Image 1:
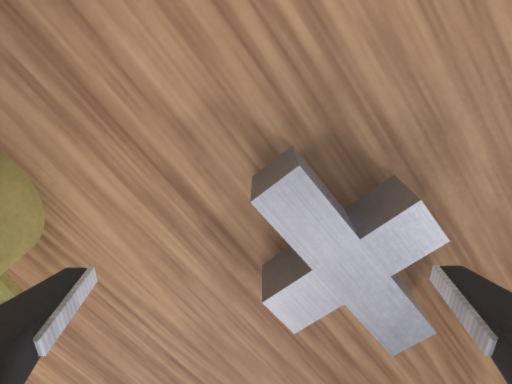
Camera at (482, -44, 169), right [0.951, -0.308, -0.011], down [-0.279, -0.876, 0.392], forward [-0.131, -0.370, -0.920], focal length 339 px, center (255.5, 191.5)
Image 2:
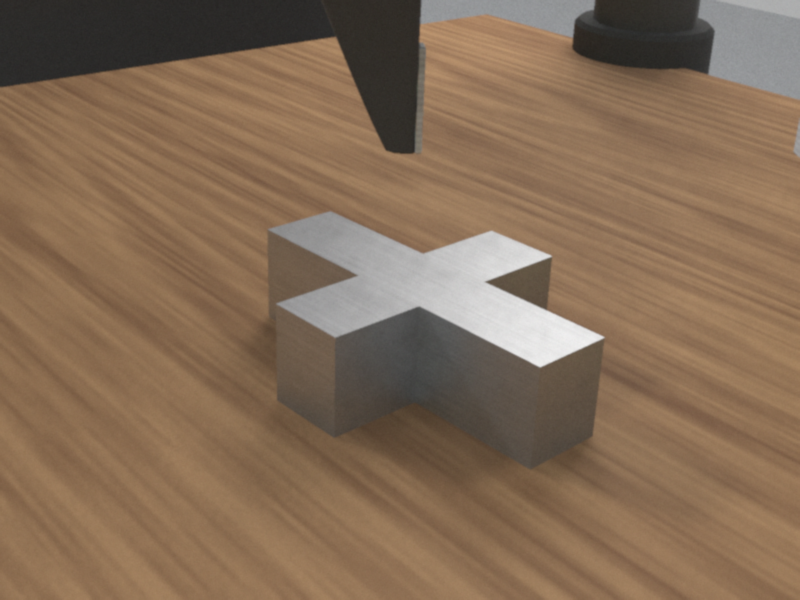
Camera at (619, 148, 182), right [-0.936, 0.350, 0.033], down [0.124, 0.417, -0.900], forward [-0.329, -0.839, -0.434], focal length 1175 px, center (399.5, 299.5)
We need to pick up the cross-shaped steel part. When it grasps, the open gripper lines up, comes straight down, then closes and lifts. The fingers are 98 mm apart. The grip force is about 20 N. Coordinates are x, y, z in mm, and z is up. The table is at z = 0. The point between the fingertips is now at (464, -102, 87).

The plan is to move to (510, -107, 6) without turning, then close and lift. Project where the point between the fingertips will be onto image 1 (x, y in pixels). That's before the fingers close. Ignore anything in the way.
(351, 159)

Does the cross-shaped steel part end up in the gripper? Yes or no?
No
